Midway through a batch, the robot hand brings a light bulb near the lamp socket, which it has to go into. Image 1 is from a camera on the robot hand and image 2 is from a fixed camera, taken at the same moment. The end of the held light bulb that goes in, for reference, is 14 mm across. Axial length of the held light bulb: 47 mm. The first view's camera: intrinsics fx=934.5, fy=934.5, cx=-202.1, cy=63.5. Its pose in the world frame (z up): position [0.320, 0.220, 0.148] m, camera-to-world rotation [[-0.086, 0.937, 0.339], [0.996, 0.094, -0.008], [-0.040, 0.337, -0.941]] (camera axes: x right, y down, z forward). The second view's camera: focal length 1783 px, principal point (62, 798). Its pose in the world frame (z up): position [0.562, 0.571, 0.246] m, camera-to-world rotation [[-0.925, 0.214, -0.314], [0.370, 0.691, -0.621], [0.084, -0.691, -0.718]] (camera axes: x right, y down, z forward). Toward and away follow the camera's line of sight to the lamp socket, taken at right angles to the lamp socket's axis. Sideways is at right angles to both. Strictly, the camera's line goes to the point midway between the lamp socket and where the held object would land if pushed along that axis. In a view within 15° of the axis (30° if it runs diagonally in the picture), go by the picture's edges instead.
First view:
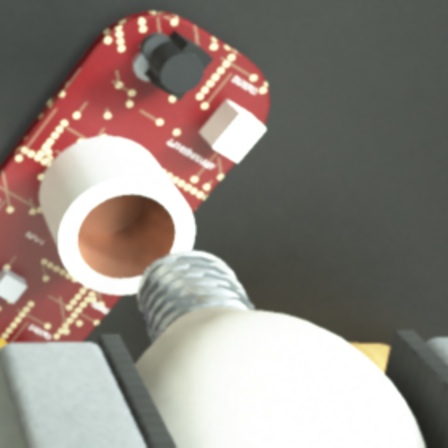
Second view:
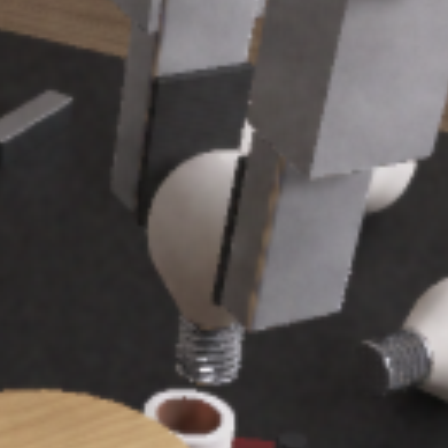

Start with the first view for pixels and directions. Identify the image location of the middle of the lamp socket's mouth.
(126, 237)
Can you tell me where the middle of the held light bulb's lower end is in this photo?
(185, 290)
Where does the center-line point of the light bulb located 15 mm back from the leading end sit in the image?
(216, 357)
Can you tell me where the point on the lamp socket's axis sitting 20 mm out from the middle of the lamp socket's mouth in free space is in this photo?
(169, 312)
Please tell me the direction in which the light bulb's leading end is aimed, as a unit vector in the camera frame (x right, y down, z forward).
[0.13, -0.34, 0.93]
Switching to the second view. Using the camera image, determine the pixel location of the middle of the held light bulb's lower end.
(207, 370)
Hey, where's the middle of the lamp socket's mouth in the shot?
(189, 416)
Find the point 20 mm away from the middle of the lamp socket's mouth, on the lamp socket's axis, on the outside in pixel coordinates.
(201, 338)
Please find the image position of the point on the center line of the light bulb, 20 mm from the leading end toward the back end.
(216, 284)
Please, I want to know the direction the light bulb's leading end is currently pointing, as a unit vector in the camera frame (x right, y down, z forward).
[-0.04, 0.74, 0.67]
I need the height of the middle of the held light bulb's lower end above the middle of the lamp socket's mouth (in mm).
14.4
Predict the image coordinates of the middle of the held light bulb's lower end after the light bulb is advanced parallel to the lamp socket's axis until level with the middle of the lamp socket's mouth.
(197, 426)
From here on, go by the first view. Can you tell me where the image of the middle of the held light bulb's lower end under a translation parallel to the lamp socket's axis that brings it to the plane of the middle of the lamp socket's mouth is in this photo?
(153, 238)
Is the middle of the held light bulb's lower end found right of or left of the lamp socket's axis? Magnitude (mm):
3.4 mm right
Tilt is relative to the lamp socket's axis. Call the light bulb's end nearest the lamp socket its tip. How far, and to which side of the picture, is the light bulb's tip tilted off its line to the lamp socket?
4° to the right
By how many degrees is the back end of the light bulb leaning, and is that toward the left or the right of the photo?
4°, toward the left.
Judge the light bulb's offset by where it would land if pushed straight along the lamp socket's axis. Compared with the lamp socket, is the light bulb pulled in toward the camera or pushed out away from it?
Pushed out
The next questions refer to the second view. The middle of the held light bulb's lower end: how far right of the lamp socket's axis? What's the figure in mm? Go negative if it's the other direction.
2.3
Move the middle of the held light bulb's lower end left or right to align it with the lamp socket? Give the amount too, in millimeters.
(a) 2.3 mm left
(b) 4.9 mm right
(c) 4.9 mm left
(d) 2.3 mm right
a
